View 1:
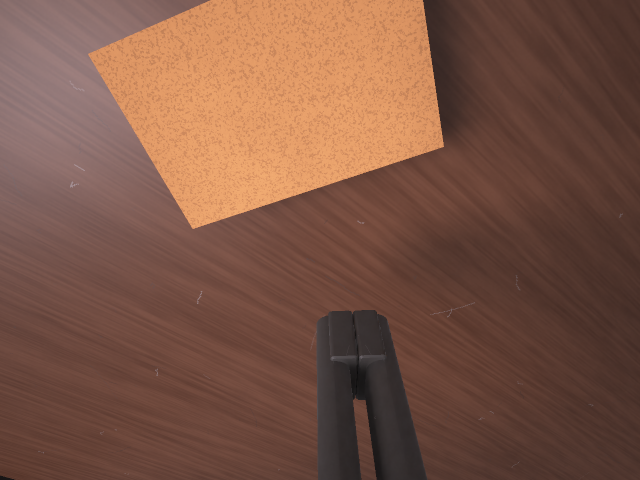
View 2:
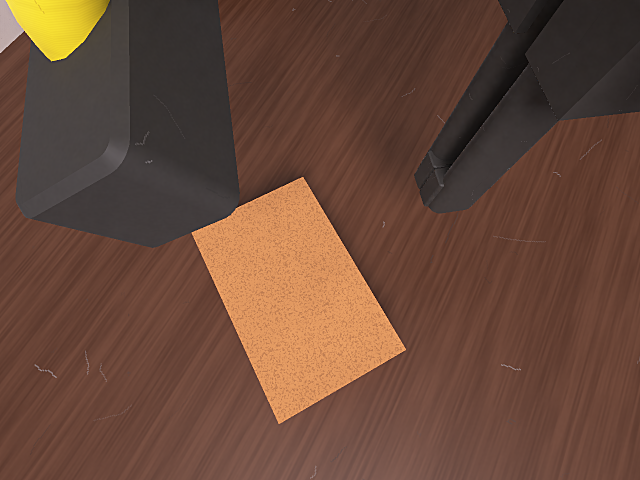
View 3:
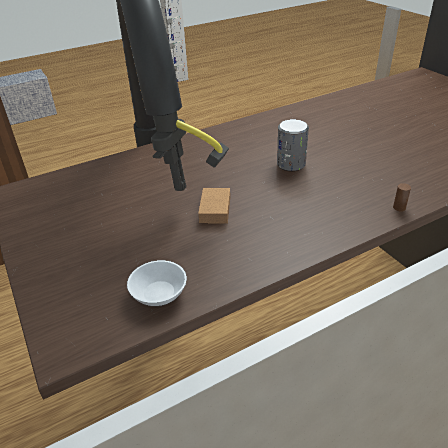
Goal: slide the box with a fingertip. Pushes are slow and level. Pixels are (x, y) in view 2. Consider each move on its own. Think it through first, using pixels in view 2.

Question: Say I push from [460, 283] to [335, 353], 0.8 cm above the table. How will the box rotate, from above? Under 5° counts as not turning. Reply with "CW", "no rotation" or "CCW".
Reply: Center of mass: [294, 292]
Looking along the push, its line passes 3.5 cm left of the center of mass.
Pushing on the left turns it clockwise.
Answer: CW

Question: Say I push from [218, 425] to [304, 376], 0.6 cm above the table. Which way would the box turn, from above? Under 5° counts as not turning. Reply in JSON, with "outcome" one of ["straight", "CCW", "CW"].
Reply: Center of mass: [294, 292]
Looking along the push, its line passes 3.7 cm right of the center of mass.
Pushing on the right turns it counterclockwise.
Answer: {"outcome": "CCW"}

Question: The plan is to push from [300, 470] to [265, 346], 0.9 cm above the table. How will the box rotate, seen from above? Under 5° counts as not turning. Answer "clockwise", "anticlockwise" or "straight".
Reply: Center of mass: [294, 292]
Looking along the push, its line passes 2.1 cm left of the center of mass.
Pushing on the left turns it clockwise.
Answer: clockwise
